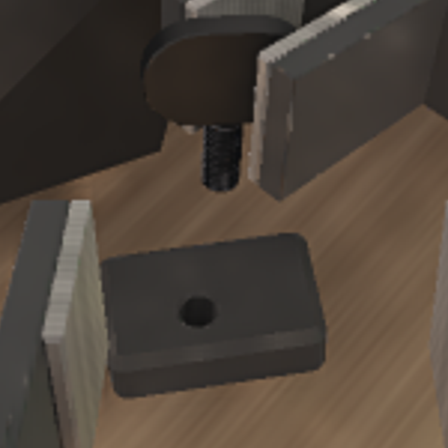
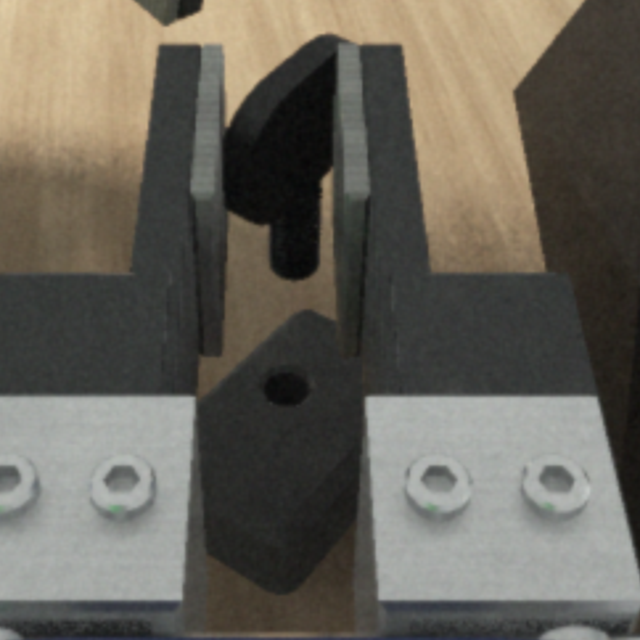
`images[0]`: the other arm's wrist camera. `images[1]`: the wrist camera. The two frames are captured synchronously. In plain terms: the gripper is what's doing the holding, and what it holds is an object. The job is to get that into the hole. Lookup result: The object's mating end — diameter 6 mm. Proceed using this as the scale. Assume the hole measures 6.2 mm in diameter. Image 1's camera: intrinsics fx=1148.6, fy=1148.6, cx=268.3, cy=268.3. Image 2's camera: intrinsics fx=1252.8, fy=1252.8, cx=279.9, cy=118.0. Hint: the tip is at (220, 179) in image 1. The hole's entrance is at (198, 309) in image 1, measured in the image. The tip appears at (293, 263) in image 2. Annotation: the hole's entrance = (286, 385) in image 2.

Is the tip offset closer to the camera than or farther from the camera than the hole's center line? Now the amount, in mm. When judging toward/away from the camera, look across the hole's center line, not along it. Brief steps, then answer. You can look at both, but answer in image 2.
Image 2: tip at (293, 263), hole at (286, 385)
Image 1: tip at (220, 179), hole at (198, 309)
Let g be the gap along the axis, d the offset away from image 2's camera, and s the offset to the right in image 2
s ≈ 0.7 mm
In image 2 it looks 13.8 mm out along the axis: 0.71 g + 0.7 d = 13.8
In image 1 it looks 19.1 mm out along the axis: 0.56 g - 0.5 d + 0.66 s = 19.1
Solving: g = 26.7 mm, d = -7.4 mm
Final answer: 7.4 mm closer
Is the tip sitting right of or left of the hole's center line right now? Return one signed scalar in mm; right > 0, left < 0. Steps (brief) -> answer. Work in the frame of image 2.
Tip at (293, 263), hole at (286, 385)
Gap along the axis ≈ 26.7 mm
Pushed straight in, it lands at (291, 427)
Its miss has a component of 5.1 px right
Scale that way ≈ 7.7 px/mm
Offset = 5.1 / 7.7 = 0.7 mm
Final answer: 0.7
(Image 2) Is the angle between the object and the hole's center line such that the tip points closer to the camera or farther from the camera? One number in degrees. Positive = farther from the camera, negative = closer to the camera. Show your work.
If it were straight, the object would be seen about 51° from end-on
It's seen about 44° from end-on
Its tail end leans 51 - 44 = 7° closer to the camera, so its tip points farther from the camera
Final answer: 7
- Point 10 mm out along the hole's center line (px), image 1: (194, 274)
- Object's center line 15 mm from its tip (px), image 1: (225, 104)
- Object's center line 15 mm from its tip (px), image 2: (295, 167)
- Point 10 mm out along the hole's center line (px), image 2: (287, 328)
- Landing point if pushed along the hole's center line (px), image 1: (227, 281)
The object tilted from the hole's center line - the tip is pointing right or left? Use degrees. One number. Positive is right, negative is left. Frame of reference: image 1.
-6
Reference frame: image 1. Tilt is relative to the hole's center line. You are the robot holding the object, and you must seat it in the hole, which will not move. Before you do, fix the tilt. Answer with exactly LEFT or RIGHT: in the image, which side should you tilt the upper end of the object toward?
LEFT
